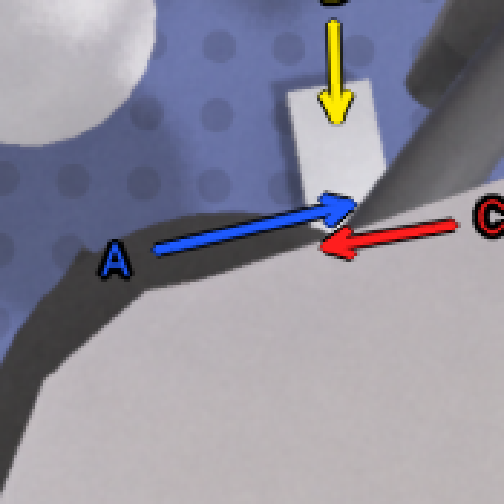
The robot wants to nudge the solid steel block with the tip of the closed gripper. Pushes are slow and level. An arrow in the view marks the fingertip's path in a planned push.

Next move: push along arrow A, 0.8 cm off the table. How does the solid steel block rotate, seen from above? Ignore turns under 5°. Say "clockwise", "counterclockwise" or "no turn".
counterclockwise
